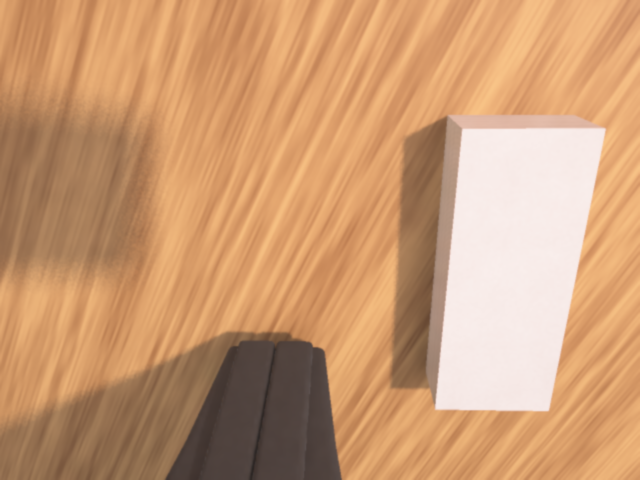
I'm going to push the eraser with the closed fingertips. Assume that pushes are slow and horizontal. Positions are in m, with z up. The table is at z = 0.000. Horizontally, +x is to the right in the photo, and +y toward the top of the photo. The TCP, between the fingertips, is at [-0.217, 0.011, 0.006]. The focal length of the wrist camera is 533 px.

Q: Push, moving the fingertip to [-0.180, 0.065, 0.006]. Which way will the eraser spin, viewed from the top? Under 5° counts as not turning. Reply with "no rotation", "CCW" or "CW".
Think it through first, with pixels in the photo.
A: The push goes from [277, 384] to [520, 85].
In the photo, it goes mostly up.
The center of mass is at [500, 270].
The push's line passes left of the center of mass.
Pushing up, left of the center of mass, turns it clockwise.
Answer: CW

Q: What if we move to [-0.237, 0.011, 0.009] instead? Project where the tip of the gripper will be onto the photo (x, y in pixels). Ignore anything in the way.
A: [164, 392]
